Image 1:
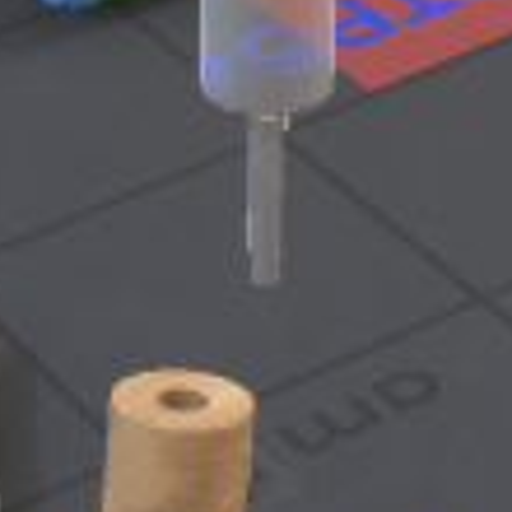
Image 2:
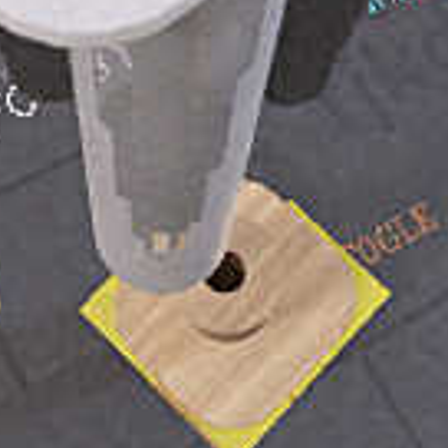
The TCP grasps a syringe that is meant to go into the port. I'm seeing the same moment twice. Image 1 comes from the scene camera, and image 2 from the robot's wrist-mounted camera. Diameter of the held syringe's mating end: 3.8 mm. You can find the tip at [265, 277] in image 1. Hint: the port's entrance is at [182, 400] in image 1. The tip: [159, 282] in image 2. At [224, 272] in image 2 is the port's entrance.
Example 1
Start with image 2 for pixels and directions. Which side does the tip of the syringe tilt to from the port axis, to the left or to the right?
left
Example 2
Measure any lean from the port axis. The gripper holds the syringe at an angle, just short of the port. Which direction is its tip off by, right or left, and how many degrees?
Left, 4 degrees
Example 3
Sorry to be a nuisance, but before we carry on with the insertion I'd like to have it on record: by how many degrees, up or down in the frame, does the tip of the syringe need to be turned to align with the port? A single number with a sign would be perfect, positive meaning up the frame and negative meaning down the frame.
+9°
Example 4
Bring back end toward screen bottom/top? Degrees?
Toward screen bottom, 9°
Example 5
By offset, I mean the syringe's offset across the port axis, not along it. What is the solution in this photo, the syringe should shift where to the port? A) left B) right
B
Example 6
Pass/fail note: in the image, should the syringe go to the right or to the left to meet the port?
To the right
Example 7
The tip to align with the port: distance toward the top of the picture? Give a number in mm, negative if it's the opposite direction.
+2.2
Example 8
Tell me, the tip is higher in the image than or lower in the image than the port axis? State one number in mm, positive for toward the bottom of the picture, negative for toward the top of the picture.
+2.2
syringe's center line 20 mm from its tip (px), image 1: [267, 109]
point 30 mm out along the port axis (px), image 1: [205, 129]
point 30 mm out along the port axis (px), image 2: [221, 248]
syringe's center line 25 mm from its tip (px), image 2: [162, 220]
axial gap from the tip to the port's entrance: 13.3 mm
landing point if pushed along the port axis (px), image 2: [165, 289]
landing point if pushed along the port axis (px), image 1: [254, 396]
